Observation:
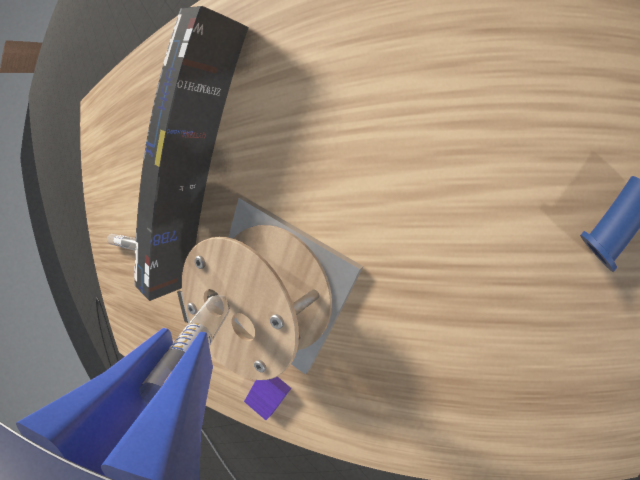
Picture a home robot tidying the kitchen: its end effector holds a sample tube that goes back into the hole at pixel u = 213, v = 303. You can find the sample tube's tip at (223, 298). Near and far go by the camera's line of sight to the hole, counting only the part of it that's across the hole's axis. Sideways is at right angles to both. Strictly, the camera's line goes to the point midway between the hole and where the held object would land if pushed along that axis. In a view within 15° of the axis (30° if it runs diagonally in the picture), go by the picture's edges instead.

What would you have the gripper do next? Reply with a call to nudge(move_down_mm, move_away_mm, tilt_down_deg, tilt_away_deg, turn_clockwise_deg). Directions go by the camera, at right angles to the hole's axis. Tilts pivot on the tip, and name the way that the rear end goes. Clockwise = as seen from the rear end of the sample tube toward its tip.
nudge(-0.1, 9.4, -13, 25, 0)

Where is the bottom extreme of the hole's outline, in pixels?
(220, 316)

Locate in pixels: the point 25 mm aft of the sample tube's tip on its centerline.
(204, 325)

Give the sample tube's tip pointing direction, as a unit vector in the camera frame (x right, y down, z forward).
[0.00, -0.20, 0.98]

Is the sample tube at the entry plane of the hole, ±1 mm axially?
yes

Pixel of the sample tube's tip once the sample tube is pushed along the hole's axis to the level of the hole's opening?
(225, 297)

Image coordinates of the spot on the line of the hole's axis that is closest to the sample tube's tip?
(212, 303)
